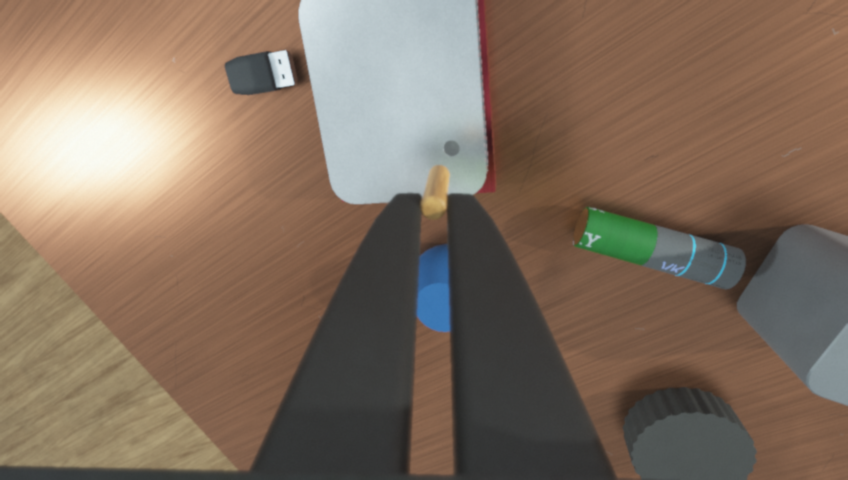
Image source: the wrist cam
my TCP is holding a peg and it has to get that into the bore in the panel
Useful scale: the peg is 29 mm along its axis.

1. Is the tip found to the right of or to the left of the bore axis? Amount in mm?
right, 2 mm

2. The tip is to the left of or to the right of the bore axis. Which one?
right

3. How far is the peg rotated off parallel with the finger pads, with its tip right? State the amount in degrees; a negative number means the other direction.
3

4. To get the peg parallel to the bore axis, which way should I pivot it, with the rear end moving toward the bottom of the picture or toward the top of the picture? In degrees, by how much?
up, 4°

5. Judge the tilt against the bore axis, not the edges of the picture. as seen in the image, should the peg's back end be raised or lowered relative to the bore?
it should be raised.

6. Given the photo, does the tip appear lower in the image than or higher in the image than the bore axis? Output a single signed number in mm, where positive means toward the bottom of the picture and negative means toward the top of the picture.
0

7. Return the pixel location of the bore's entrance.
[451, 148]

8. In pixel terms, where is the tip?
[439, 174]

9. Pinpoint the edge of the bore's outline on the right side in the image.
[459, 148]

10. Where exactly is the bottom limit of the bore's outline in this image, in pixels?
[451, 156]

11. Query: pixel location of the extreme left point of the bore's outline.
[443, 148]

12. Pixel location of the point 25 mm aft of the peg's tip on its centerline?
[434, 203]

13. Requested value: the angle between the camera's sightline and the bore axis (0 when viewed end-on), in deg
12°

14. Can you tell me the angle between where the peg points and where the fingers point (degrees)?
15°

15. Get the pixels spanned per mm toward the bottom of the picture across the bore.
2.6

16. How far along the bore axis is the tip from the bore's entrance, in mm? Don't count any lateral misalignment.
Can't tell exactly when looking along the axis: about 32 to 51 mm. A side view would help.

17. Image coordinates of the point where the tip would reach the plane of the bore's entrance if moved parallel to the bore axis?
[455, 149]

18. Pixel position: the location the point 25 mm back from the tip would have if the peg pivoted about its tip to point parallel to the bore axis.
[424, 197]
